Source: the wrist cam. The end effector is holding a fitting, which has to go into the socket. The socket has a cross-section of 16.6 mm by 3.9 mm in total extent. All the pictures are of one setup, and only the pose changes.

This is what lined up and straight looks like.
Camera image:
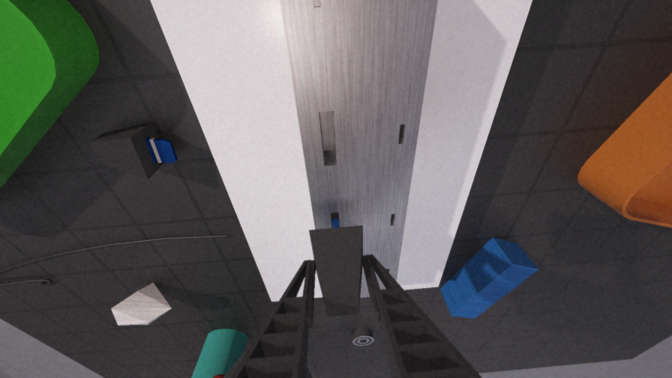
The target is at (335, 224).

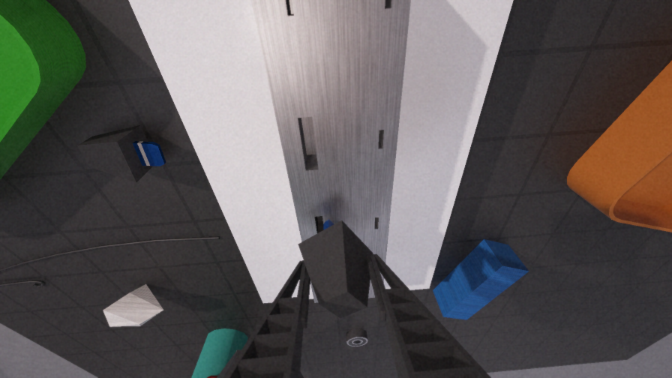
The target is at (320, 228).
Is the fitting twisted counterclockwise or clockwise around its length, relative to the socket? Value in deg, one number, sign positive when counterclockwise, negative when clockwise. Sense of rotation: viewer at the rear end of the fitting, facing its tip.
30.3

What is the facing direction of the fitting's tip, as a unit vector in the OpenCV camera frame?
[-0.09, -0.60, 0.79]

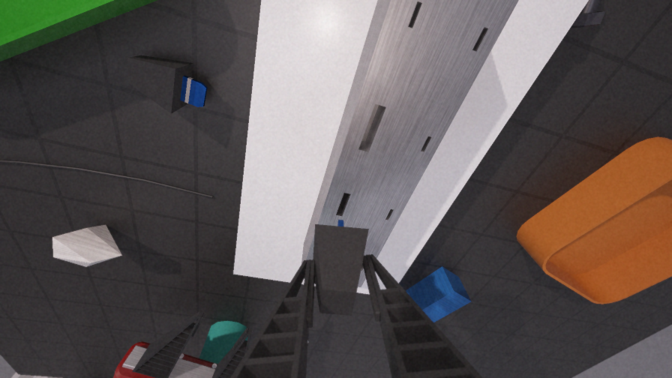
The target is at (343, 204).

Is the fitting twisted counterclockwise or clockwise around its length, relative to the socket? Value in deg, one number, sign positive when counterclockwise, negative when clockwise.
10.8

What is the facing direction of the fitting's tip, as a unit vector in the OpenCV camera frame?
[0.03, -0.54, 0.84]

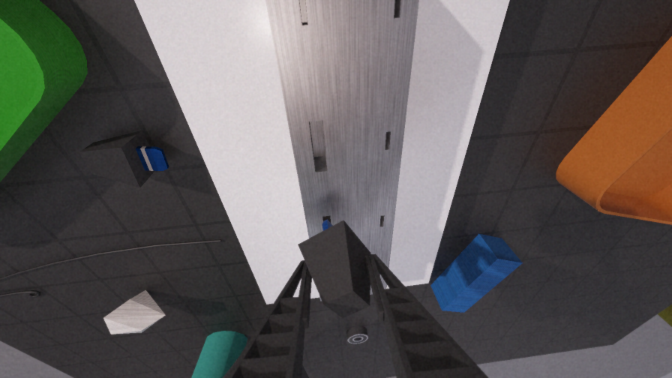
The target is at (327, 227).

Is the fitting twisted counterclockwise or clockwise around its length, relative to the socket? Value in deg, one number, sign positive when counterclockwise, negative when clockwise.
26.5

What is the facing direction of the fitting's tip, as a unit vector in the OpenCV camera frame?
[-0.16, -0.59, 0.79]

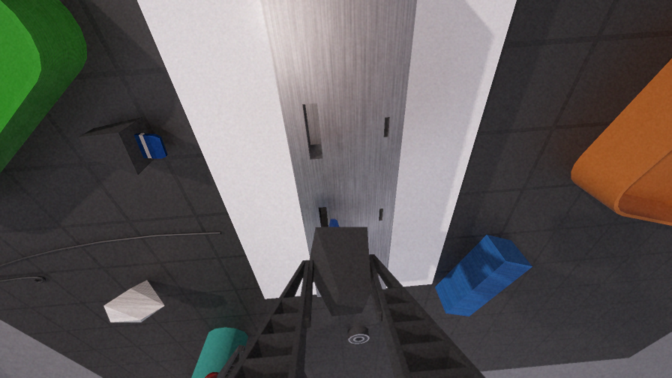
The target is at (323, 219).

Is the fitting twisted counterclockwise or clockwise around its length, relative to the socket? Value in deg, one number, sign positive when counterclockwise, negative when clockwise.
-14.5

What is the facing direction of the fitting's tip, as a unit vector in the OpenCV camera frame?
[-0.21, -0.58, 0.79]

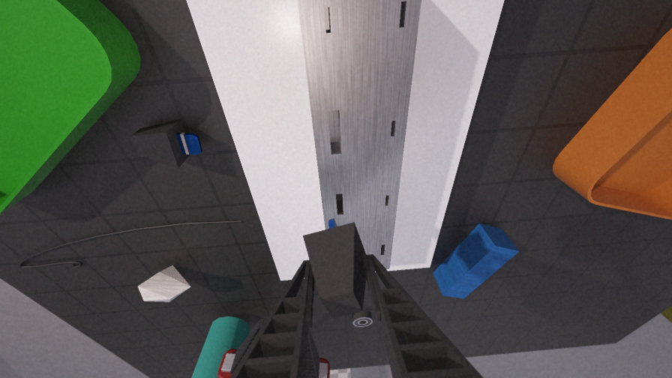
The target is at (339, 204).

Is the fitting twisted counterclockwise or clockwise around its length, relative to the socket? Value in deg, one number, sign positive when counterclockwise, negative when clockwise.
13.4

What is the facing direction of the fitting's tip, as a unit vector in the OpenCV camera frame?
[-0.06, -0.60, 0.80]

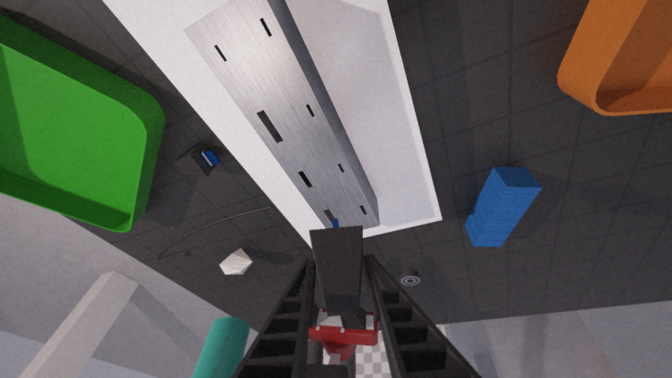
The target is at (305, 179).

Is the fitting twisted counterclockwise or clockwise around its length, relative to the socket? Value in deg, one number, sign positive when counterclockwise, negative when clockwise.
-20.7

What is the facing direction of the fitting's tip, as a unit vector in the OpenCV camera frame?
[-0.06, -0.60, 0.80]

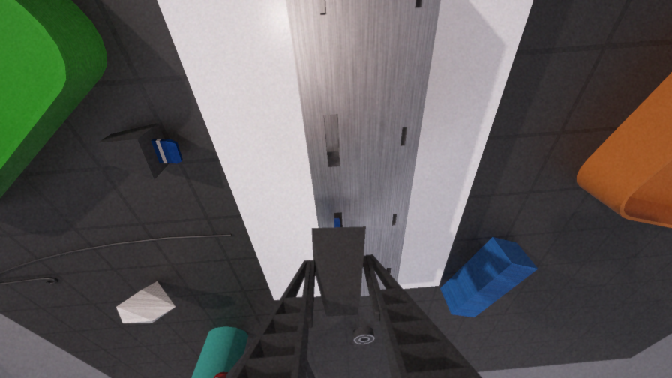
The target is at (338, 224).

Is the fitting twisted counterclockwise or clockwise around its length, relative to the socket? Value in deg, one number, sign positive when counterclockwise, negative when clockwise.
-4.7

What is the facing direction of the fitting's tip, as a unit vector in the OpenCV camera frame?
[-0.06, -0.60, 0.80]
